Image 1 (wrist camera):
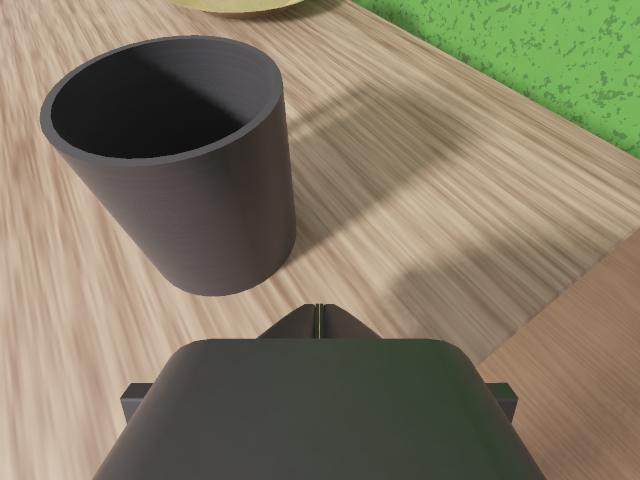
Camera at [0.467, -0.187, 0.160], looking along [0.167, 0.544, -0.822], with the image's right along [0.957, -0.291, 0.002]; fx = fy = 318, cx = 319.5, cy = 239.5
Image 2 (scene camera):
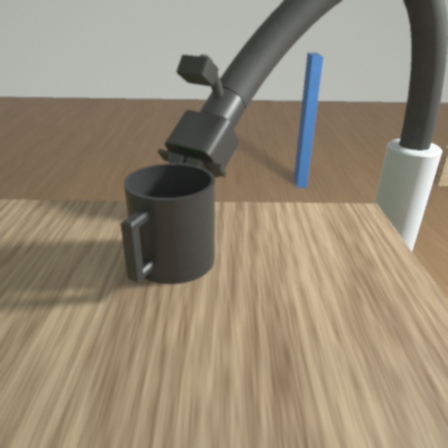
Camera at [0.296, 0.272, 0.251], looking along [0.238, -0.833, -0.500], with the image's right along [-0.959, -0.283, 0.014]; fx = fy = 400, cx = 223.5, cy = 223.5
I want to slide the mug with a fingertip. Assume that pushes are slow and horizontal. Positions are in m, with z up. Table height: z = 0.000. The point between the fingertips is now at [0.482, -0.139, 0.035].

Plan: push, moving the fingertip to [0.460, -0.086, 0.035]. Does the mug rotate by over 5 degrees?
No

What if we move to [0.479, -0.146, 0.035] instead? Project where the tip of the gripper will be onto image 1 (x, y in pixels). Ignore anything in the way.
[319, 331]
